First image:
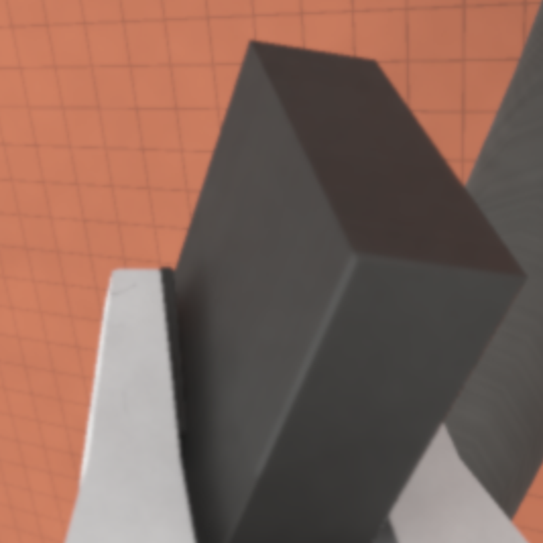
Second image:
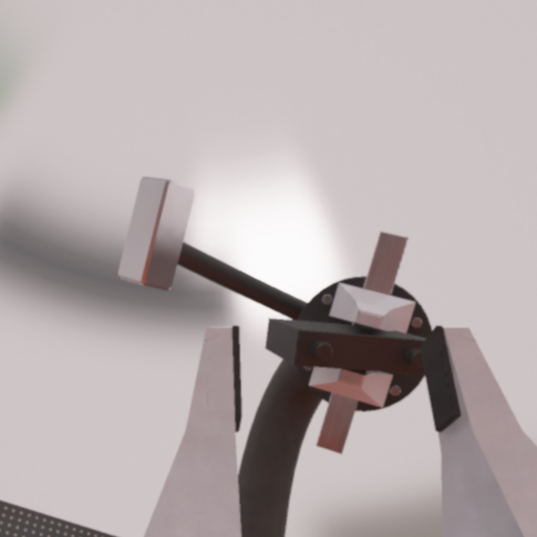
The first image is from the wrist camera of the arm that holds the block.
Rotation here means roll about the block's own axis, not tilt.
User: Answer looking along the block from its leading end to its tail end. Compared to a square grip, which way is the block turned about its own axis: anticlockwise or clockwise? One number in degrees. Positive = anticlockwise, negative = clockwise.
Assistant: 9
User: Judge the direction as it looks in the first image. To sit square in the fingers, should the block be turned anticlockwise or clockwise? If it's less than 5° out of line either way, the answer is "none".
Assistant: Anticlockwise
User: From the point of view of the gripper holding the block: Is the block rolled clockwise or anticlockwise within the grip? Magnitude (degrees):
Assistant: Clockwise, 9°
